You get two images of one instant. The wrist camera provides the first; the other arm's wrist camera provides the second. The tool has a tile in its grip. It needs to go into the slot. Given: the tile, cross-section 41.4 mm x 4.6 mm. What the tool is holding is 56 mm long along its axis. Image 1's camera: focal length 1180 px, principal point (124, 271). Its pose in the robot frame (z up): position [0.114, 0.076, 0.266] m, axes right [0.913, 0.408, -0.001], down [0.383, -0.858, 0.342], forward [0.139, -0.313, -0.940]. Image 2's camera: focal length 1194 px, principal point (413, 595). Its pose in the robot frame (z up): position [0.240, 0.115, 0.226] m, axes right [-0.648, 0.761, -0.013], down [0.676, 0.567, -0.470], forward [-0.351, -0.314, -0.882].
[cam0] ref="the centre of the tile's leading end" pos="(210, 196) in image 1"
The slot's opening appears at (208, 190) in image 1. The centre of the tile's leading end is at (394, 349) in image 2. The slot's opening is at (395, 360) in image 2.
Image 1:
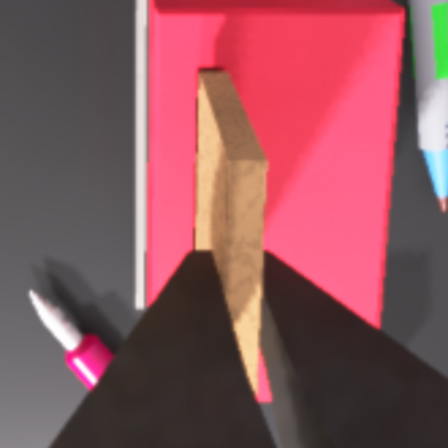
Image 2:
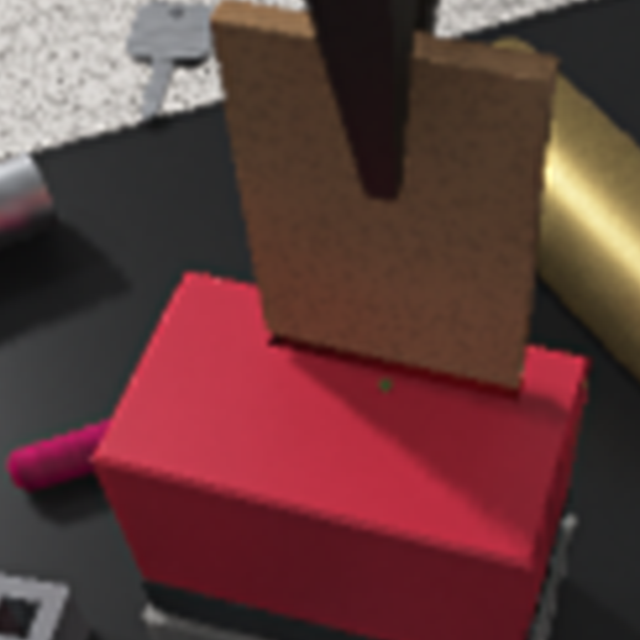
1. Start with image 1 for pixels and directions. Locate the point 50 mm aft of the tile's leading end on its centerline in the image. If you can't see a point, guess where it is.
(237, 307)
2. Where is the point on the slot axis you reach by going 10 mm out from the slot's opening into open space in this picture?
(212, 207)
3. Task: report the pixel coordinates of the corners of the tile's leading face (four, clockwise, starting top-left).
(199, 71), (227, 71), (220, 311), (194, 311)
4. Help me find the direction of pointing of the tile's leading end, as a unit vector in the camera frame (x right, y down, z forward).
[0.00, -0.34, 0.94]
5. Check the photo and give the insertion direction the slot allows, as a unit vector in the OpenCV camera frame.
[0.00, -0.34, 0.94]
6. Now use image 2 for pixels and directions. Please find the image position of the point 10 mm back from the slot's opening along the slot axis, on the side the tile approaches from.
(393, 318)
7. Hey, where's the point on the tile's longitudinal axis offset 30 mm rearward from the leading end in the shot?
(388, 205)
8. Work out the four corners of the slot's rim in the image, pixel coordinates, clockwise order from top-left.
(277, 322), (525, 377), (518, 401), (267, 344)
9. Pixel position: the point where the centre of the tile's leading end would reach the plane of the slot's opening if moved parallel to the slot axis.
(394, 361)
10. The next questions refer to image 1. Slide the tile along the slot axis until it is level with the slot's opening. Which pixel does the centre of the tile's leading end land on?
(209, 191)
